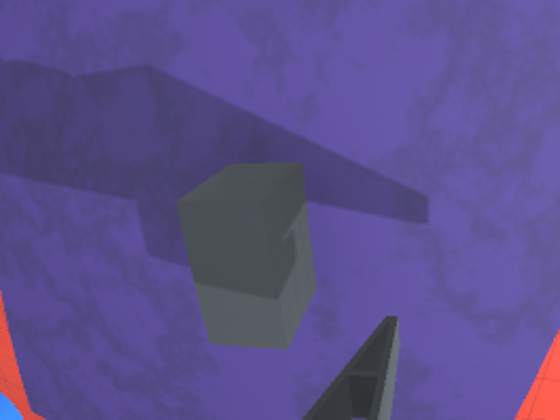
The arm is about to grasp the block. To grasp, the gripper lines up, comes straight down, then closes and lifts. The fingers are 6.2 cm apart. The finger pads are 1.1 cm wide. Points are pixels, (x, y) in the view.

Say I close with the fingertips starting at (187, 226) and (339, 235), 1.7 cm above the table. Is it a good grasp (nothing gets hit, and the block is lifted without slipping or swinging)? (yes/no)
yes
